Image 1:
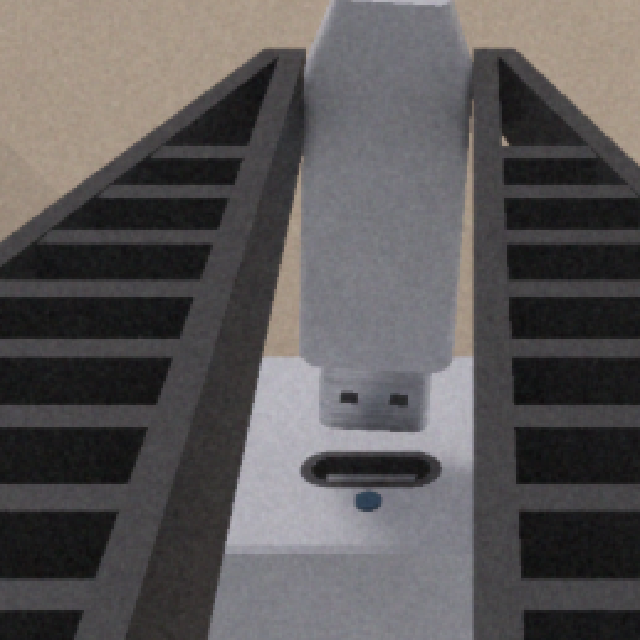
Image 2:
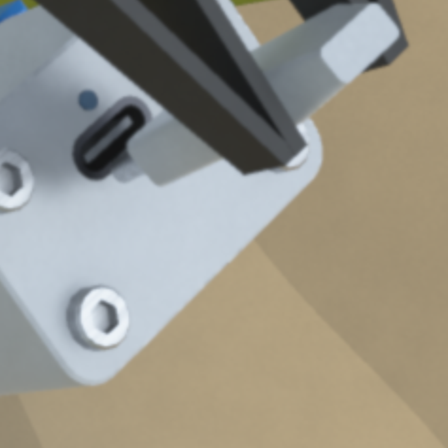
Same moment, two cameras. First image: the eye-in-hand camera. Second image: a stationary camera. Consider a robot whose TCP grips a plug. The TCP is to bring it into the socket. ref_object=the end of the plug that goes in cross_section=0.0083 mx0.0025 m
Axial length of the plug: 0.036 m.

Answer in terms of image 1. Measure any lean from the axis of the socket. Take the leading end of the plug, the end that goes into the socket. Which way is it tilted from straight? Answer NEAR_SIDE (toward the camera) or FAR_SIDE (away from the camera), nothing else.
FAR_SIDE
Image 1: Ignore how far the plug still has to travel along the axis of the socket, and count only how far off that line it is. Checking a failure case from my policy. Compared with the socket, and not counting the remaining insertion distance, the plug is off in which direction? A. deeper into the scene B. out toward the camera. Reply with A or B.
A
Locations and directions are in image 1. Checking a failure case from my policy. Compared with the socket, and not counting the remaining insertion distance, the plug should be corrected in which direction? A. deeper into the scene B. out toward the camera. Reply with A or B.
B
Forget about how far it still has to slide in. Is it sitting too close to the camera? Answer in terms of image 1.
No
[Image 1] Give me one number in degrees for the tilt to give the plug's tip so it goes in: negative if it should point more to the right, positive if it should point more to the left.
-3.2°
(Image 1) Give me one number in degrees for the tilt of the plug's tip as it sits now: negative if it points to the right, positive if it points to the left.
+3.2°
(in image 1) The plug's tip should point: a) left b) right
b
